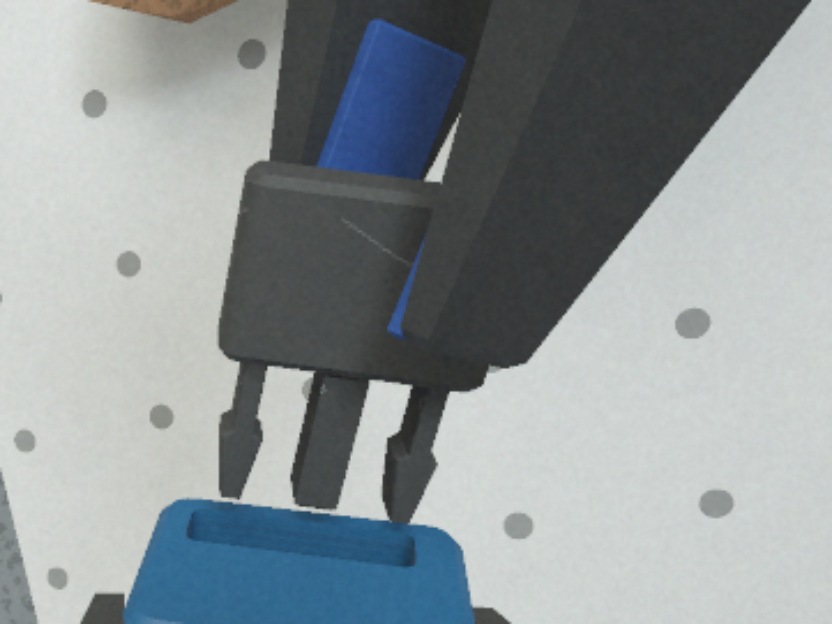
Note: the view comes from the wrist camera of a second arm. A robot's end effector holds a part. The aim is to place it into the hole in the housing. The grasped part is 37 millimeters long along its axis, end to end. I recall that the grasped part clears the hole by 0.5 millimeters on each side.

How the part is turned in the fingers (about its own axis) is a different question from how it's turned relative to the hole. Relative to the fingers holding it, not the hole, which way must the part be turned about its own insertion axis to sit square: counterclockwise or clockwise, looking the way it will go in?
Counterclockwise

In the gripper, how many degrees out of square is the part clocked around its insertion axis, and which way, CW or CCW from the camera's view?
29° CW

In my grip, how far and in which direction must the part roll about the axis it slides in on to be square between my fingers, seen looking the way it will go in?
29° counterclockwise

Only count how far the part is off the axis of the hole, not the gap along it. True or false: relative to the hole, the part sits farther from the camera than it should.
True

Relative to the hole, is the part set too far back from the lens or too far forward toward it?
Too far back from the lens, 5.7 mm.

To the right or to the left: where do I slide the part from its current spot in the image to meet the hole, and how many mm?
To the left, 0.9 mm

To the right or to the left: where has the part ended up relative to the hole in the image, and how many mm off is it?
To the right, 0.9 mm

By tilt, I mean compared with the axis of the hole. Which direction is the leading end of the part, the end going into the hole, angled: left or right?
left

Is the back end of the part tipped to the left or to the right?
right

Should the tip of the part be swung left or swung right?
It should be swung right.

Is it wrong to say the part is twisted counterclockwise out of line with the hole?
No

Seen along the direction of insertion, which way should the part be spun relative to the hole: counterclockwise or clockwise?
It should be spun clockwise.

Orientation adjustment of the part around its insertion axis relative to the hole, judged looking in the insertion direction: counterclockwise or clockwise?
clockwise
